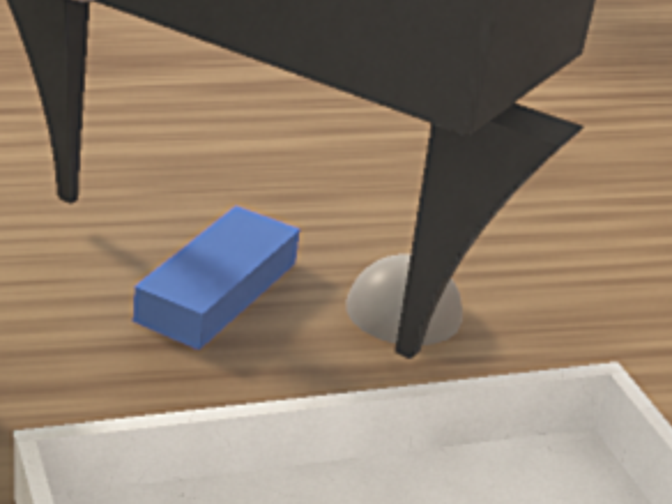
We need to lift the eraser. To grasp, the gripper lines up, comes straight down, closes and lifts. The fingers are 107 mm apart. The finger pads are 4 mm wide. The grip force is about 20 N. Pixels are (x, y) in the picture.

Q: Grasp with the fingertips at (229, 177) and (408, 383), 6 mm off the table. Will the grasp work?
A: No.
